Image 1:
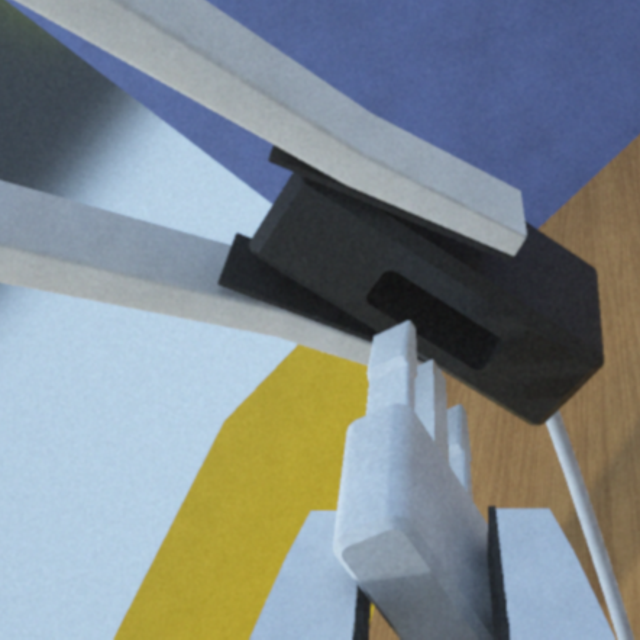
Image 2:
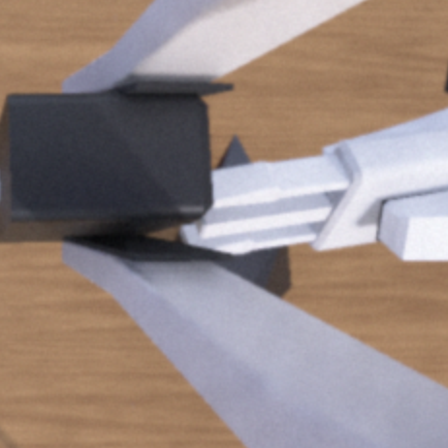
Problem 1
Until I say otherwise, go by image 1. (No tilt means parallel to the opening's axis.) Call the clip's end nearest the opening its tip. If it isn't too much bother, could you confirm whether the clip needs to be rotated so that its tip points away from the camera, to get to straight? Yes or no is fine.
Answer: No
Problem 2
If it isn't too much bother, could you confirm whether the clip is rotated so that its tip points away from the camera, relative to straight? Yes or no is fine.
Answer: Yes
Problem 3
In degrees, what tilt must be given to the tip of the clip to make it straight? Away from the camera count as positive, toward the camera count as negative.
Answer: -5°
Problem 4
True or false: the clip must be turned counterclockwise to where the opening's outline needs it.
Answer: True
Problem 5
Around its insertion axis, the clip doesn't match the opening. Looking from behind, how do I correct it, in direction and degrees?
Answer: Counter-clockwise by 28°
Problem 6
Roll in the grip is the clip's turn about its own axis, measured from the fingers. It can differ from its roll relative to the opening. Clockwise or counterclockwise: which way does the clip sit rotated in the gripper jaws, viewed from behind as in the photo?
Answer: Counterclockwise
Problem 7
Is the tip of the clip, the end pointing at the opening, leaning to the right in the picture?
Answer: No
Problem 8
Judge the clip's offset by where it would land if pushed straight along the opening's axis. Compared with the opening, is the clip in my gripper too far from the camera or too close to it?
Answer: It's too far from the camera.
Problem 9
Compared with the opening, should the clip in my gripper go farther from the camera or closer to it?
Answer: It should go closer to the camera.
